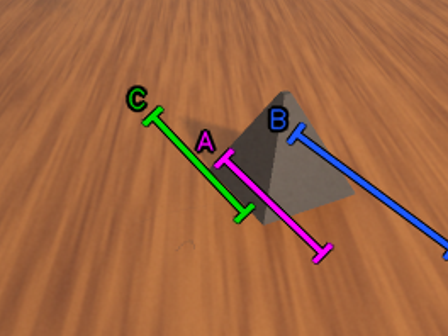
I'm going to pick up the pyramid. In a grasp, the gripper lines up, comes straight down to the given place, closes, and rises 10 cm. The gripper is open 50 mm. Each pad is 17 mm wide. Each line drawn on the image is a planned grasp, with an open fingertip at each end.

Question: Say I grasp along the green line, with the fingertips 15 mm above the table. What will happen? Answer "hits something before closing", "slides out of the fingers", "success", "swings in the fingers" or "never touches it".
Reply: never touches it
